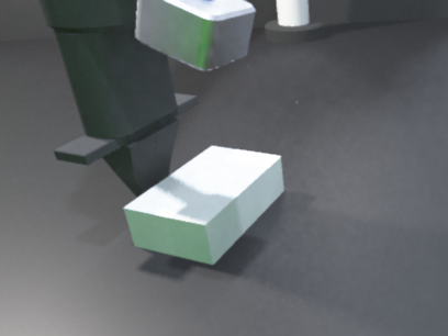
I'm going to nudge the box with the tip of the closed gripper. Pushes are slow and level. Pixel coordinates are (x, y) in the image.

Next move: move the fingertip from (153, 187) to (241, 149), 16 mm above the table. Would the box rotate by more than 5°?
Yes.
